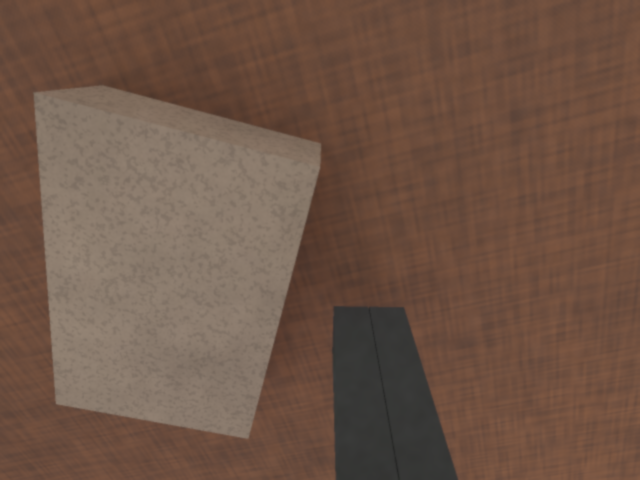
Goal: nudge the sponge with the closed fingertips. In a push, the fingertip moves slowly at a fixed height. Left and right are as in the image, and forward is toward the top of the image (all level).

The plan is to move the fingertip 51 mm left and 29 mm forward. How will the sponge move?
It slides, and turns counterclockwise by about 25° (seen from above).

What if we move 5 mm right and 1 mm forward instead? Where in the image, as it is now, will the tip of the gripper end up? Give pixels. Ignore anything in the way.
(381, 324)

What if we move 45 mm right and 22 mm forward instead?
(523, 270)

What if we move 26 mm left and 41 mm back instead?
(291, 414)

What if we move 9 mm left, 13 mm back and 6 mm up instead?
(337, 371)

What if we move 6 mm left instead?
(346, 327)
